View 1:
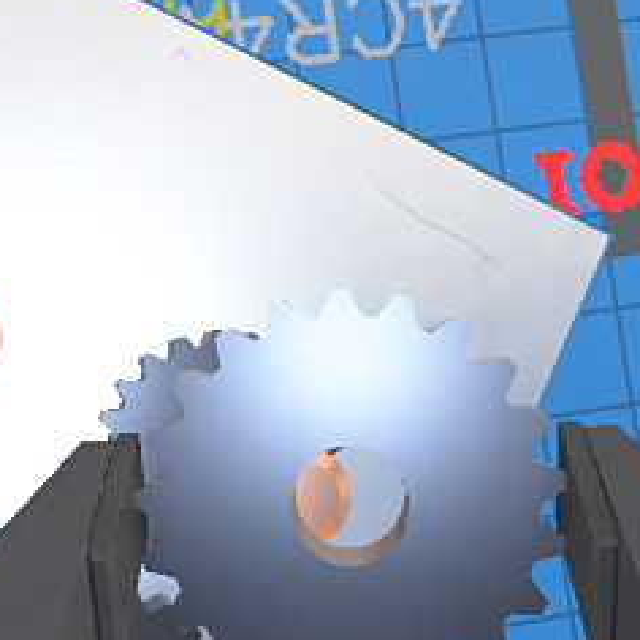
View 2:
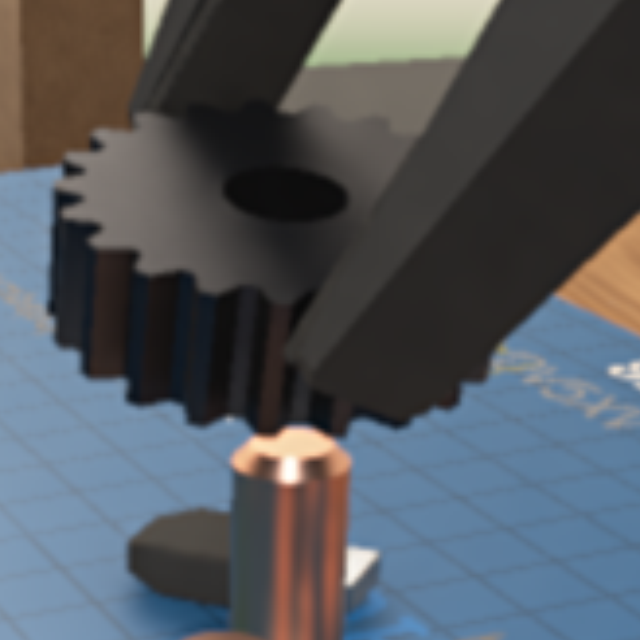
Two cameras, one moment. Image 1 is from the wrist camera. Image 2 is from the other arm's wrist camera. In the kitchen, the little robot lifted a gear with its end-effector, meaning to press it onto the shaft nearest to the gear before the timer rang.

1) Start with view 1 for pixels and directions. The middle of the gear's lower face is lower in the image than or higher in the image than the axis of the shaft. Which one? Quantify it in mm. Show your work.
Leading end at [349, 492], shaft at [306, 497]
Gap along the axis ≈ 7.7 mm
Pushed straight on, it lands at [329, 484]
Its miss has a component of 13.4 px toward the top of the picture
Scale that way ≈ 13.15 px/mm
Offset = 13.4 / 13.15 = 1.0 mm
=> 1.0 mm higher

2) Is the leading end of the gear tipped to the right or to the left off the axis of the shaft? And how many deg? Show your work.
Leading end at [349, 492]
10 mm back along its center line: [350, 507]
If it were straight, that would be at [381, 505]
The difference has a component of 30.5 px to the left
At about 14.96 px/mm, that's 30.5 / 14.96 = 2.0 mm
Its tail end leans asin(2.0 / 10) = 12° that way, so its leading end points to the right
=> 12° right
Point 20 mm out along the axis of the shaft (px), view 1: [362, 525]
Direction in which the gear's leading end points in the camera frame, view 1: [0.05, 0.07, 1.00]
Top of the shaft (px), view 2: [291, 443]
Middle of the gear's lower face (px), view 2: [270, 321]
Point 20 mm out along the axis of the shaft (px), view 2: [300, 136]
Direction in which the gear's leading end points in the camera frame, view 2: [-0.02, 0.82, 0.58]
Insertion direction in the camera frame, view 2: [0.03, 0.91, 0.41]
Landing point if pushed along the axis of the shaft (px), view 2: [267, 435]

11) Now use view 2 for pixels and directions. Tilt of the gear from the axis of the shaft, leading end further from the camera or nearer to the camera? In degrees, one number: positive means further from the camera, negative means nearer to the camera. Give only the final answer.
+11

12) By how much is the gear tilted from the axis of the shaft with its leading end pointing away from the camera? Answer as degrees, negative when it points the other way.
+11
